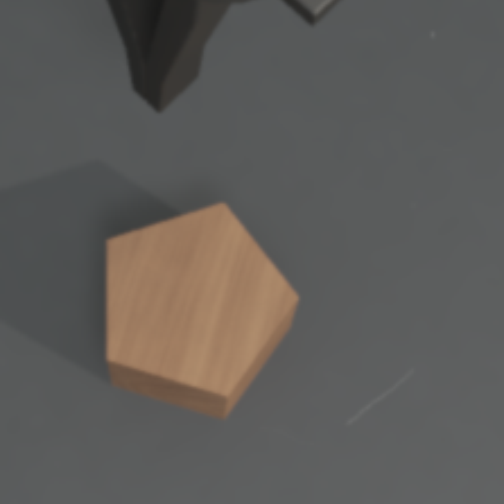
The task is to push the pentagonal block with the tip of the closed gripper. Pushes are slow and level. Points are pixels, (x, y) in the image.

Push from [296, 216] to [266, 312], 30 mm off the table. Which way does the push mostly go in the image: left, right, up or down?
down

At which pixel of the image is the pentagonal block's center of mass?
[192, 313]

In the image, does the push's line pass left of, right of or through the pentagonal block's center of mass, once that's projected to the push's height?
Right of it

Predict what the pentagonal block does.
It slides, and turns clockwise by about 25° (seen from above).
